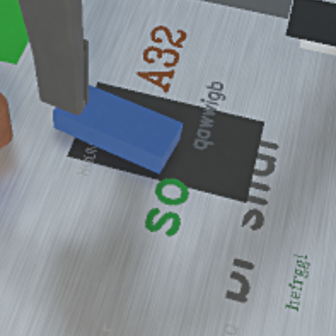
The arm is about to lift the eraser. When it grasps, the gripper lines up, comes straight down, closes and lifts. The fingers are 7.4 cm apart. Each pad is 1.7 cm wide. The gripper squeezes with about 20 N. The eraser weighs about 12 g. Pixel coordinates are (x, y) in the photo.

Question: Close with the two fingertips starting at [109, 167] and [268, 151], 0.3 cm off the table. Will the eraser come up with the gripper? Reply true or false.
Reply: false
